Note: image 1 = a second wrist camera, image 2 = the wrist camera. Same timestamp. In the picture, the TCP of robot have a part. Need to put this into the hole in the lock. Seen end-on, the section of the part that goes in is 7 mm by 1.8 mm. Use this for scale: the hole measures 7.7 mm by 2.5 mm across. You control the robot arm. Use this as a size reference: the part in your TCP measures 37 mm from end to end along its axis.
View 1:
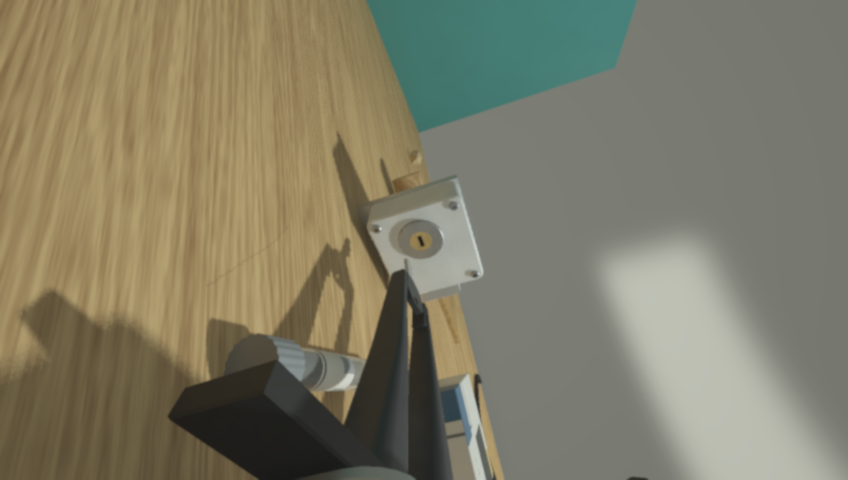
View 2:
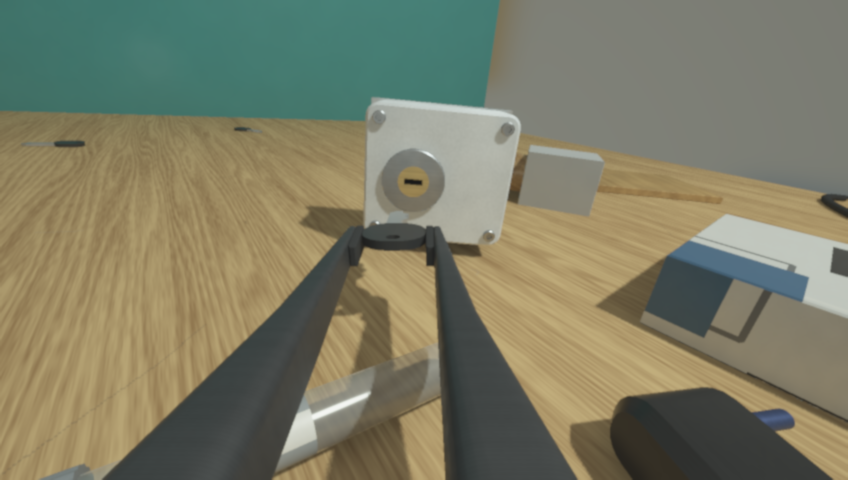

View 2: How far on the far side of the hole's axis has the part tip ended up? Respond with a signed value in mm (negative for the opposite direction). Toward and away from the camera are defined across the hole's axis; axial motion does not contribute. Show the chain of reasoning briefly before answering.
View 2: tip at (400, 213), hole at (413, 182)
View 1: tip at (407, 260), hole at (421, 241)
Let g be the gap along the axis, d the offset away from view 2's camera, and s the offset to the right in view 2
s ≈ -3.2 mm
In view 2 it looks 11.8 mm out along the axis: 0.25 g + 0.97 d + 0.04 s = 11.8
In view 1 it looks 9.9 mm out along the axis: 0.55 g + 0.17 d + 0.82 s = 9.9
Solving: g = 20.6 mm, d = 7.0 mm
Answer: +7.0
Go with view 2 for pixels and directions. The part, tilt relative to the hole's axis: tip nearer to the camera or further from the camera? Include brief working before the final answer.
If it were straight, the part would be seen about 20° from end-on
It's seen about 14° from end-on
Its rear end leans 20 - 14 = 6° nearer to the camera, so its tip points further from the camera
Answer: Further
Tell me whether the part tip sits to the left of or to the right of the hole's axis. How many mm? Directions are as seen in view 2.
3.2 mm left
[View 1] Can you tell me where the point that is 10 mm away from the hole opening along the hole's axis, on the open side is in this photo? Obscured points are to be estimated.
(421, 250)
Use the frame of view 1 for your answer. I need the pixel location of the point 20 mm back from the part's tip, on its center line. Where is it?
(410, 283)
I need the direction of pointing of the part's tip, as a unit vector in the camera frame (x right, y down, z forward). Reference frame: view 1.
[-0.12, -0.51, 0.85]
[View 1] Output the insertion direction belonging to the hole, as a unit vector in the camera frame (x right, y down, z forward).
[-0.03, -0.54, 0.84]
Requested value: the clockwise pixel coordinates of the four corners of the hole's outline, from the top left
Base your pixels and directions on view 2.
(404, 178), (422, 180), (422, 185), (403, 184)
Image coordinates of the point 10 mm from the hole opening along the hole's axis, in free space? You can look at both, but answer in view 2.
(412, 188)
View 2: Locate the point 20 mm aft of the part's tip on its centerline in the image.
(396, 228)
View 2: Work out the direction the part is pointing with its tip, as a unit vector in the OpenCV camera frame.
[0.00, -0.31, 0.95]
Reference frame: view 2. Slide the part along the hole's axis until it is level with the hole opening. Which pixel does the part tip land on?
(403, 197)
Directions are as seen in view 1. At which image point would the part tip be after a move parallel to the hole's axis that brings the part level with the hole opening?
(407, 239)
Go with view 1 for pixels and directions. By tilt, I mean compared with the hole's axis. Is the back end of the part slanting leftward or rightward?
It slants rightward.
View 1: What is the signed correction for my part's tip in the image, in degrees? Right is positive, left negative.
5°
